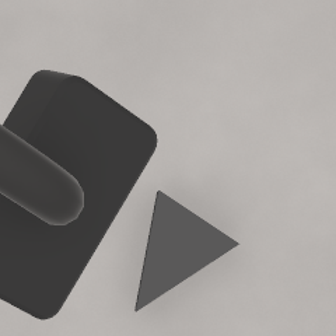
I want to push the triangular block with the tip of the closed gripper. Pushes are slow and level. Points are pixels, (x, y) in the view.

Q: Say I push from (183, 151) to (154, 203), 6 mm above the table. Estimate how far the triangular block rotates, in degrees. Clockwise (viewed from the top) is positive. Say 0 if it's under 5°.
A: -27
